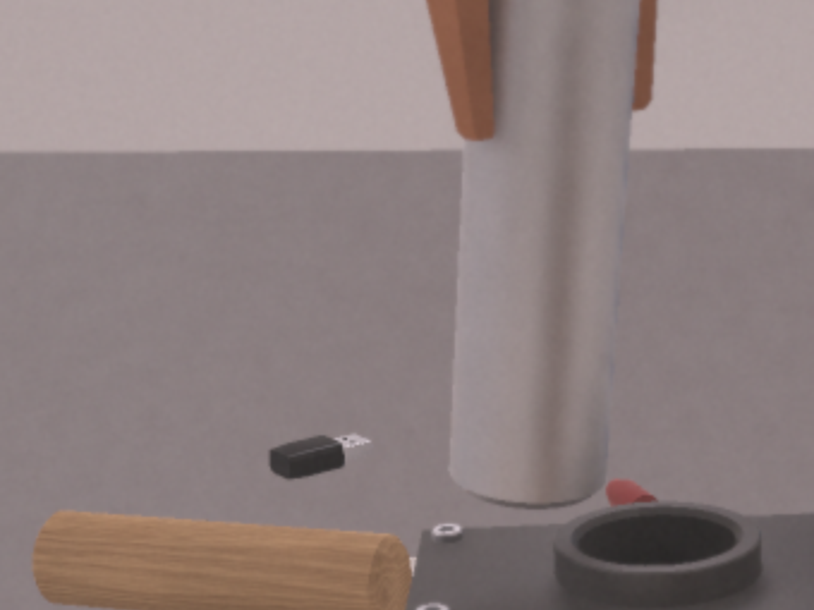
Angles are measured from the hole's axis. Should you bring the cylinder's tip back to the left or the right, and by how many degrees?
The right, 6.4°

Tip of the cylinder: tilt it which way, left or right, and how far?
6.4° to the right

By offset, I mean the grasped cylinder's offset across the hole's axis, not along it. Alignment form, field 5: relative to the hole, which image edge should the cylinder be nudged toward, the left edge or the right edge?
Right edge

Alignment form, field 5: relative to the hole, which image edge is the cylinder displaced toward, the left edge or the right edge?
Left edge

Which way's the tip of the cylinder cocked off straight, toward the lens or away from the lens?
Away
